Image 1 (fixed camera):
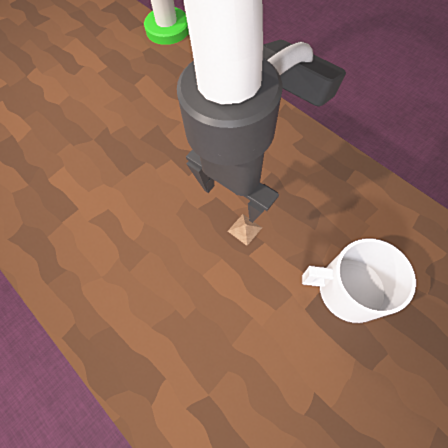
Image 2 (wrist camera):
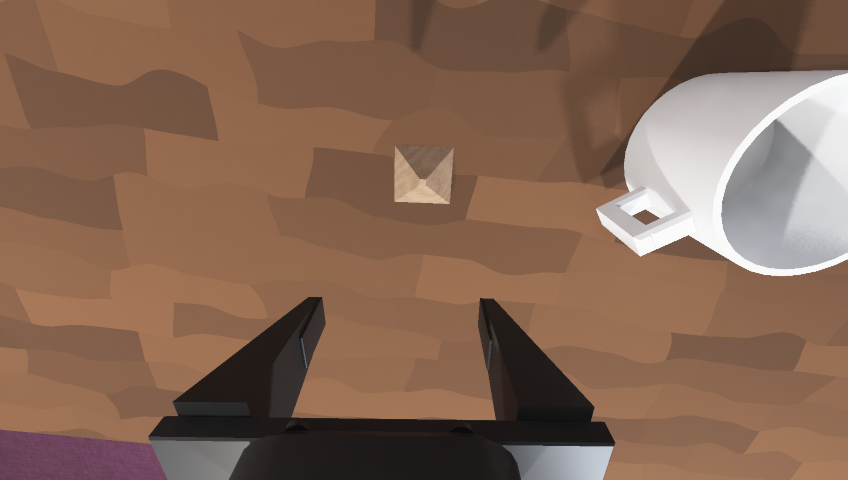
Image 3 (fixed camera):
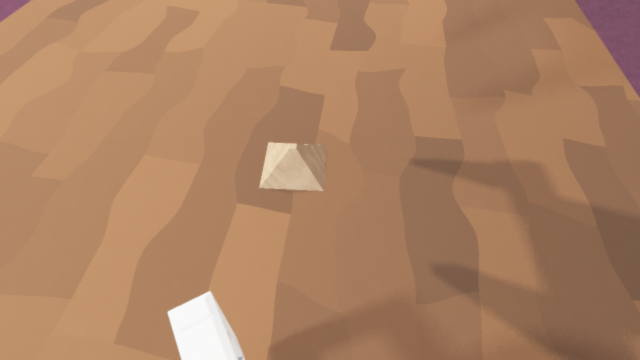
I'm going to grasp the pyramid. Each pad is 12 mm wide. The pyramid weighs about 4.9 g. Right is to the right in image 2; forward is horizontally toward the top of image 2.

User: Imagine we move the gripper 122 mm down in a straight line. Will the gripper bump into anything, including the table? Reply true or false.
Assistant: true
